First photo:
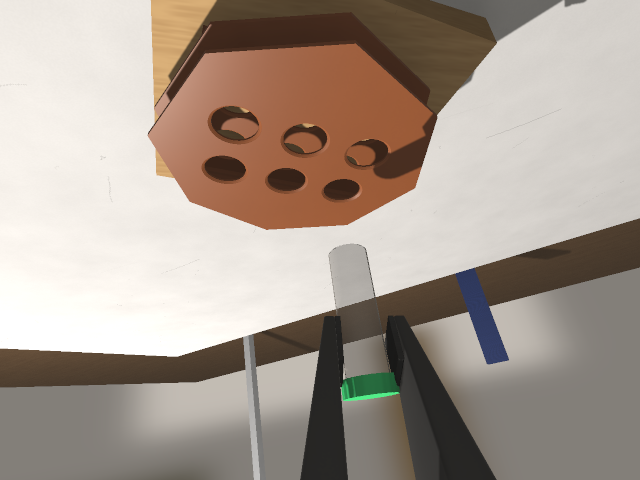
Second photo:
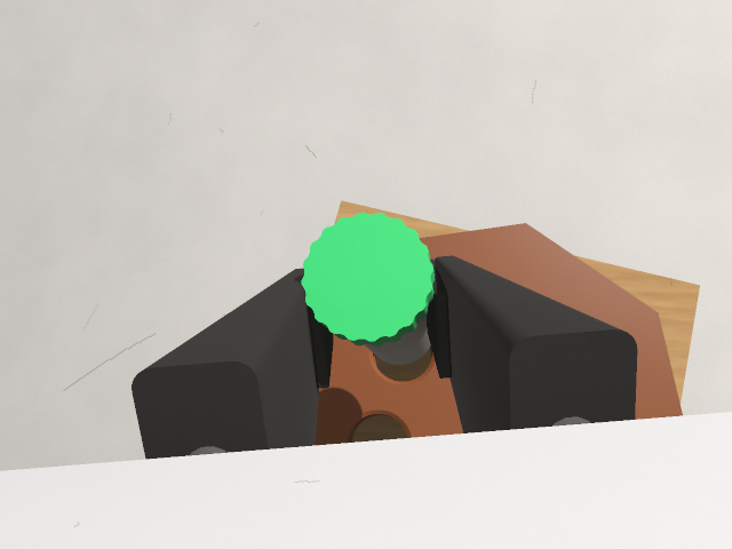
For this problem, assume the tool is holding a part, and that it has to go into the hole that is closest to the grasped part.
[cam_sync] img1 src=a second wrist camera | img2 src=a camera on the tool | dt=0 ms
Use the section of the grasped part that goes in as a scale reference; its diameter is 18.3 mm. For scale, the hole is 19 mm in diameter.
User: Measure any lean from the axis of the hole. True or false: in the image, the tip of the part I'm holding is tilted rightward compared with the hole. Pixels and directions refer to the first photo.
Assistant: False

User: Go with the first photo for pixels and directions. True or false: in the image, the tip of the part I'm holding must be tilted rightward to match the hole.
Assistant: True

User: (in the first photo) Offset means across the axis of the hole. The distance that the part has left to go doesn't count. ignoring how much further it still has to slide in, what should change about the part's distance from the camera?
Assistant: make it closer

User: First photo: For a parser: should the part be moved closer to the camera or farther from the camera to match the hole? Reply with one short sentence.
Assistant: It should be moved closer to the camera.

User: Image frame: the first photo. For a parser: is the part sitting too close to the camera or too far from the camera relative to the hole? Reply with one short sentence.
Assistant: It is too far from the camera.
